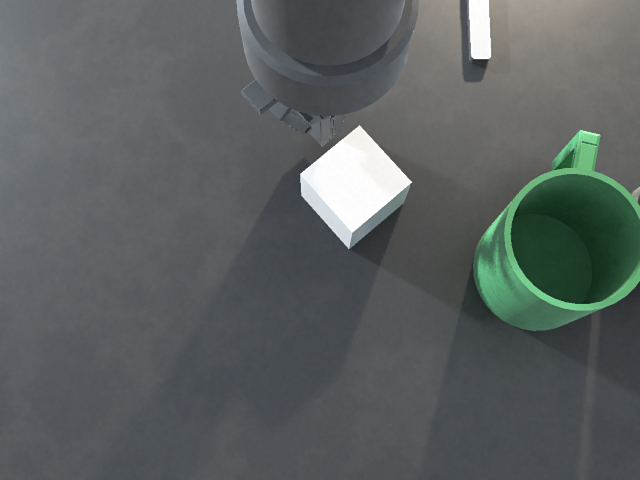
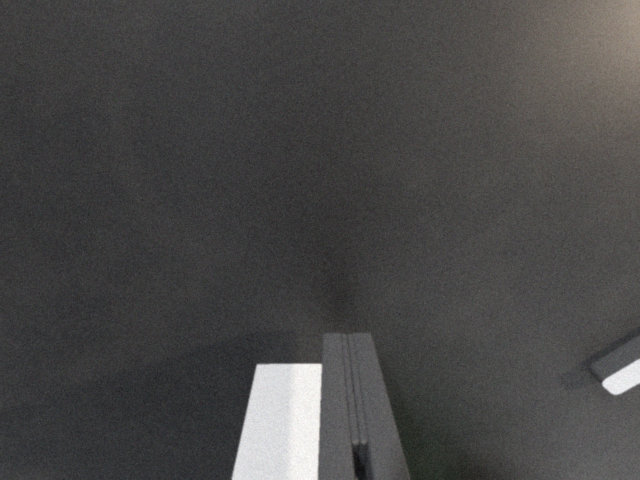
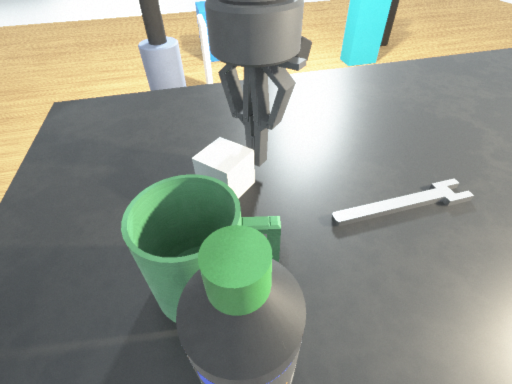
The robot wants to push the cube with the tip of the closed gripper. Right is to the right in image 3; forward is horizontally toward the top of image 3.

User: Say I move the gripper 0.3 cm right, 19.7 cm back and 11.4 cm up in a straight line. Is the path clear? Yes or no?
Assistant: No
